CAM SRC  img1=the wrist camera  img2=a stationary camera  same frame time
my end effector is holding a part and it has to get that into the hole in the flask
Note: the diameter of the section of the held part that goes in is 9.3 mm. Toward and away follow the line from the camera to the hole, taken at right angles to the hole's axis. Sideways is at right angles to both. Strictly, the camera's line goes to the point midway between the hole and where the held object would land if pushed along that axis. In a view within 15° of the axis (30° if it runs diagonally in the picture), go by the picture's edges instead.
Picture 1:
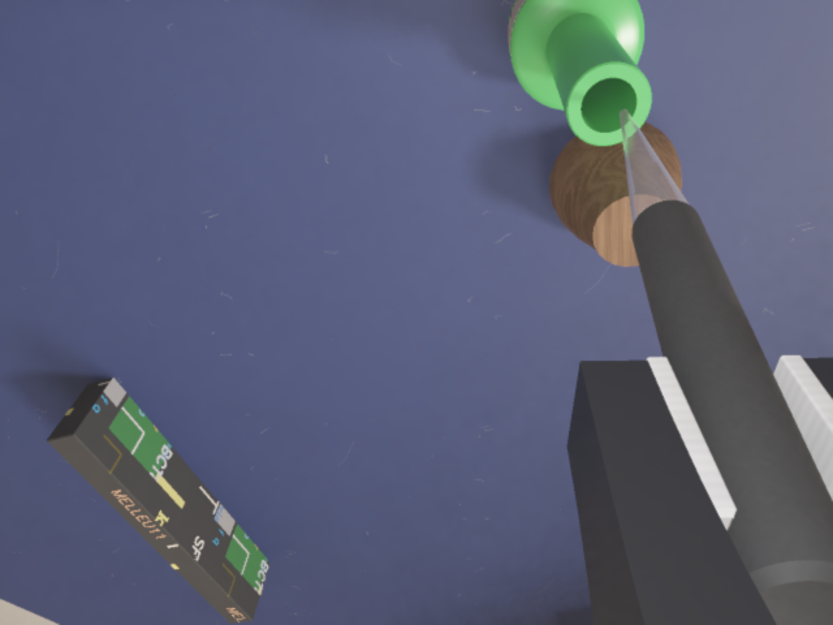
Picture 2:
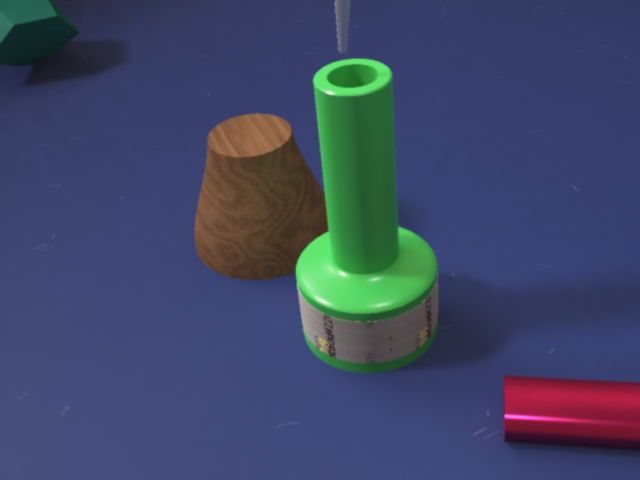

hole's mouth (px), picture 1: [608, 105]
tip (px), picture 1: [623, 113]
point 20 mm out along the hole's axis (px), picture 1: [624, 136]
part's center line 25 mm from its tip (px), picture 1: [639, 155]
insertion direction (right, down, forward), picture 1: [0.06, -0.60, 0.80]
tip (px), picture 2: [342, 51]
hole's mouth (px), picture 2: [352, 75]
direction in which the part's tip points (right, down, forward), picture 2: [0.02, 0.80, 0.60]
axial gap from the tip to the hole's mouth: 7.0 mm
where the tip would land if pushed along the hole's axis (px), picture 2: [344, 78]
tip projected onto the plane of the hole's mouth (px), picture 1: [618, 103]

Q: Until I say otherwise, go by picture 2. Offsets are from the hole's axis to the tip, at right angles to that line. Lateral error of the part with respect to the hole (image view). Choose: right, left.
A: Left

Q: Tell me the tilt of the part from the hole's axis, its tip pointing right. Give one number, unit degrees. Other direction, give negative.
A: -3.9

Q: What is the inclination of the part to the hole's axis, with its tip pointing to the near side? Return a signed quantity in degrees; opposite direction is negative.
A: 0.6

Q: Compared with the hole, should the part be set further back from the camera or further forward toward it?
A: Further back

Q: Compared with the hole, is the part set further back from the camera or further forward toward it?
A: Further forward

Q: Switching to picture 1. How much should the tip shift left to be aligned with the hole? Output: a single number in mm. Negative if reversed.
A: 2.0

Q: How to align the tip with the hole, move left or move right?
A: left
